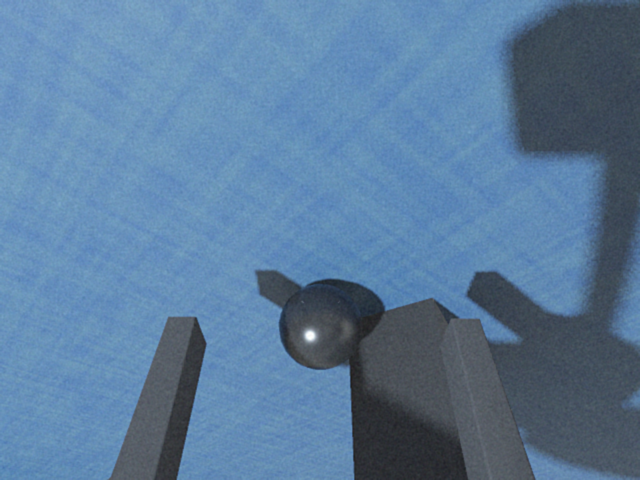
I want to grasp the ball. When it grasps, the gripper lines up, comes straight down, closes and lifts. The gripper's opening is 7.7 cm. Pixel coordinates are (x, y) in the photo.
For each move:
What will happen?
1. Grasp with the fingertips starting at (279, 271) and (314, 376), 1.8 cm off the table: It's held firmly, and lifts cleanly.
